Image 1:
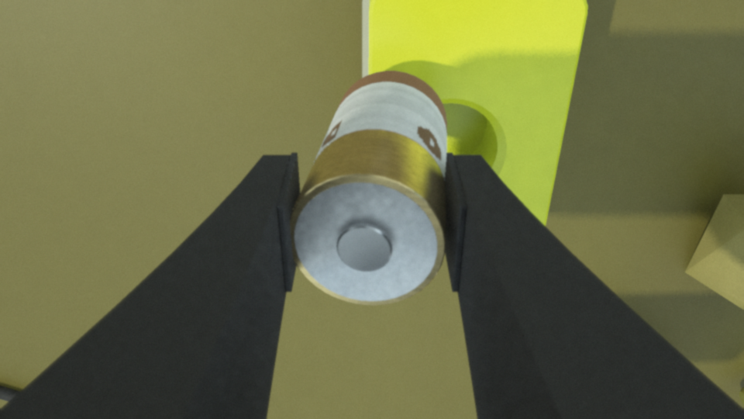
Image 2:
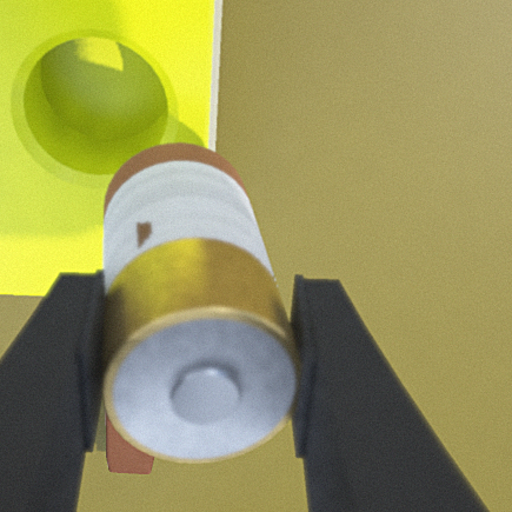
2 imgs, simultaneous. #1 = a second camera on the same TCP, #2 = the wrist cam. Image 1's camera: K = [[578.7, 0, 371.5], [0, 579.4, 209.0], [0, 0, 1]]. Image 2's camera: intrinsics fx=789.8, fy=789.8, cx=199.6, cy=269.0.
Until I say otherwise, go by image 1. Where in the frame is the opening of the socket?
(447, 154)

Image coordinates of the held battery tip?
(391, 123)

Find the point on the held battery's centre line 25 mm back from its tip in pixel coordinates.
(380, 173)

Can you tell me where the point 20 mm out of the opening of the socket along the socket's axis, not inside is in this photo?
(457, 191)

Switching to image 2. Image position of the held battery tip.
(175, 208)

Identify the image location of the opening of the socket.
(94, 113)

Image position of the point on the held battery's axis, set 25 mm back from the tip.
(187, 284)

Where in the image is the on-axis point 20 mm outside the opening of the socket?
(79, 159)

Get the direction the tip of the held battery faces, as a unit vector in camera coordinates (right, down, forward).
[-0.10, -0.54, 0.84]

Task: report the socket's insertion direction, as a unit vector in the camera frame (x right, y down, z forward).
[0.01, -0.54, 0.84]

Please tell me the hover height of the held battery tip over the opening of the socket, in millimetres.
11.0 mm

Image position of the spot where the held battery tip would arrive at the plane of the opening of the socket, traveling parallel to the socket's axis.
(178, 181)

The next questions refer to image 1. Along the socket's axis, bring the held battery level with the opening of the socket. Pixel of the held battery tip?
(390, 106)

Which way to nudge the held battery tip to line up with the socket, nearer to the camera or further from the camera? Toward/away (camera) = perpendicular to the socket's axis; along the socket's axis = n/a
further

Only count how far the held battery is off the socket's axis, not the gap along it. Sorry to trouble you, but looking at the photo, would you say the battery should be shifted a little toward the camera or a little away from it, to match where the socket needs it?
away
